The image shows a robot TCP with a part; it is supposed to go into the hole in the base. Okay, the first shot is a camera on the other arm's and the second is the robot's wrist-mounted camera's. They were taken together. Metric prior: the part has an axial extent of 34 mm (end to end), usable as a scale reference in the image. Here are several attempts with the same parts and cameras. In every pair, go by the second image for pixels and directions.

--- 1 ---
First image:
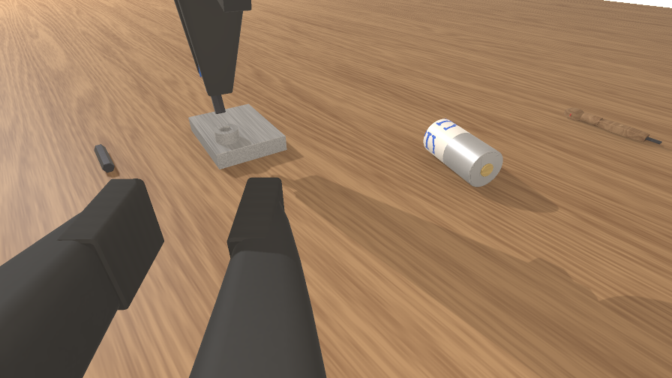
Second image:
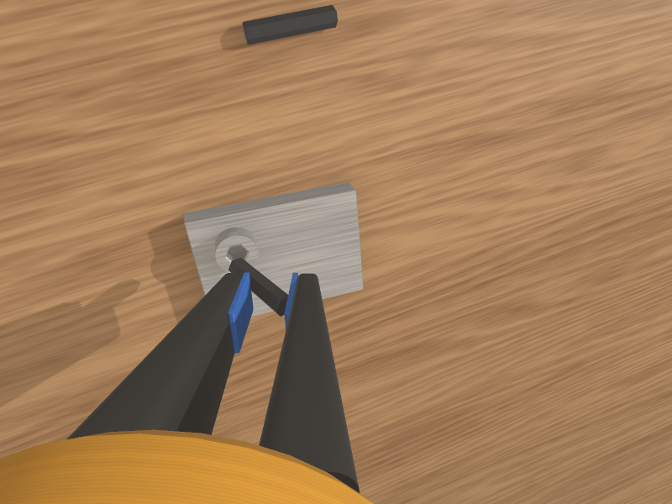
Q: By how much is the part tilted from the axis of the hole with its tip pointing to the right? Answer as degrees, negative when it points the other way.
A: -22
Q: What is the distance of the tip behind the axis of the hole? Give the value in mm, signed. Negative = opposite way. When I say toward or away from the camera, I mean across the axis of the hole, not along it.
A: -2
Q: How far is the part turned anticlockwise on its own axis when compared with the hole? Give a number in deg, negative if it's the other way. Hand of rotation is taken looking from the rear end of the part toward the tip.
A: -5
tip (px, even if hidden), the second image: (237, 266)
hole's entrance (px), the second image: (237, 254)
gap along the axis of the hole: 12 mm

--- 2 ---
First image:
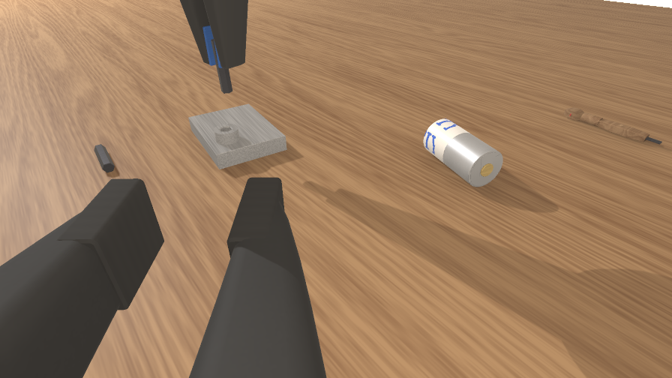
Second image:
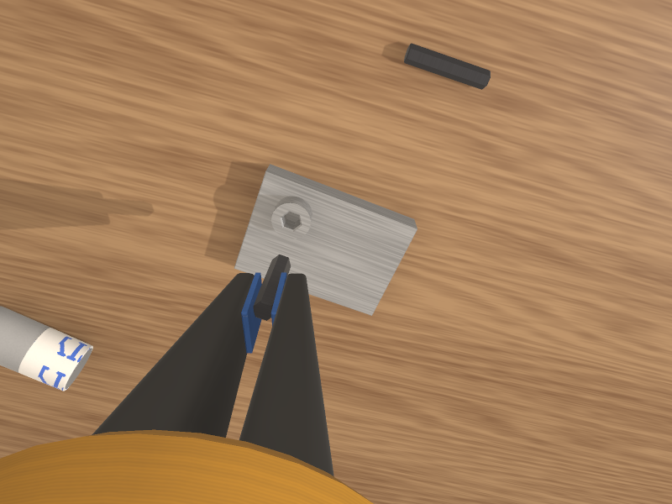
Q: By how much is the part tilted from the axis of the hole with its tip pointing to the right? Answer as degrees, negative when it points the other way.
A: 2
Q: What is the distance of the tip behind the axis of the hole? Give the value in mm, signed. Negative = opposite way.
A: 6
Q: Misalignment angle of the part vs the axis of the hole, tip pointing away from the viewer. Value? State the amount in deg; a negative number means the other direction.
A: 2
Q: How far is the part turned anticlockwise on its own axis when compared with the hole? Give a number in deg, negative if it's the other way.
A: 1
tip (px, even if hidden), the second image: (281, 262)
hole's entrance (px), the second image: (291, 221)
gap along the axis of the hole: 25 mm
